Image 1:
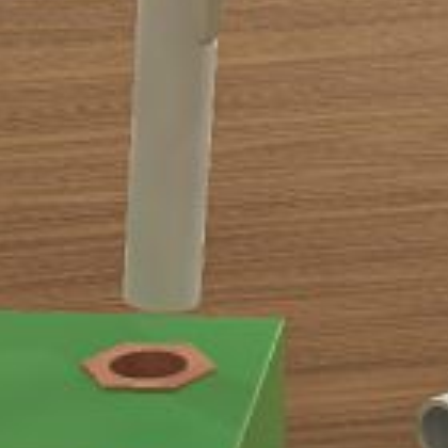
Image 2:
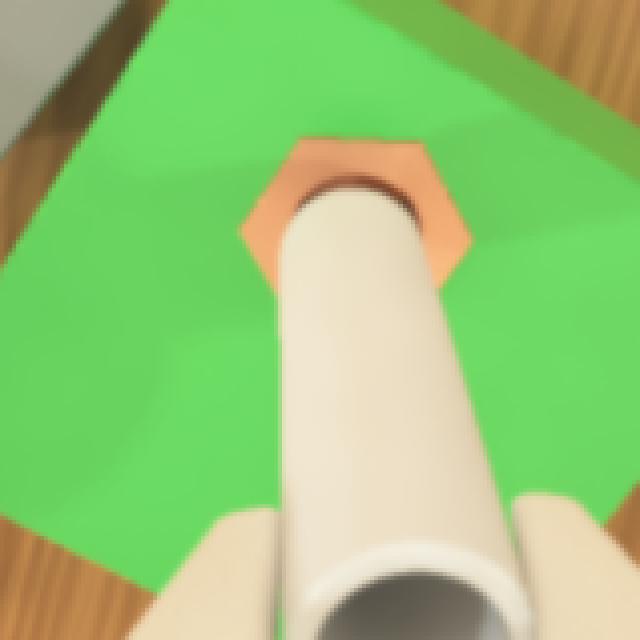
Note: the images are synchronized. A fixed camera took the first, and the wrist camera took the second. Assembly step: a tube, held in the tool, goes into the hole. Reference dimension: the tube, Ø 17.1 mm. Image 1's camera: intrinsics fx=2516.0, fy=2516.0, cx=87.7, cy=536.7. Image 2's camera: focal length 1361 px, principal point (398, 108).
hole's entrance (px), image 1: (148, 364)
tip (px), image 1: (161, 298)
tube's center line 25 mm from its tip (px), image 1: (167, 190)
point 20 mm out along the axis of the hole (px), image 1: (145, 279)
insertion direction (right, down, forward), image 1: [0.04, 0.91, 0.42]
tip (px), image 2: (351, 256)
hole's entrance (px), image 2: (355, 236)
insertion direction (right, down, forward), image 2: [-0.02, -0.31, 0.95]
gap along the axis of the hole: 0.0150 m
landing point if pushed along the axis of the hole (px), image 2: (352, 209)
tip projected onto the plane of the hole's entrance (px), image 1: (163, 361)
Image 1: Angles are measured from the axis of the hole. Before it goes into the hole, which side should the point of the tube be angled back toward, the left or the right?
It should be angled back toward the right.
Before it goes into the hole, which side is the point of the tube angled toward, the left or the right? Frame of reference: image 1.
It's angled toward the left.
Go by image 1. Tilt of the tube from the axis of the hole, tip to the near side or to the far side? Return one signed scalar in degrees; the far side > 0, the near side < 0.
2
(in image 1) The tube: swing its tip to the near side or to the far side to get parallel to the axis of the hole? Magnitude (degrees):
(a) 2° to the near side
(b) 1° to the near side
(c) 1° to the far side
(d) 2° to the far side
a
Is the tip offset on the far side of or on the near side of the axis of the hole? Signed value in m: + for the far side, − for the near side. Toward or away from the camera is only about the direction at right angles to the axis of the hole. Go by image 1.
0.0019
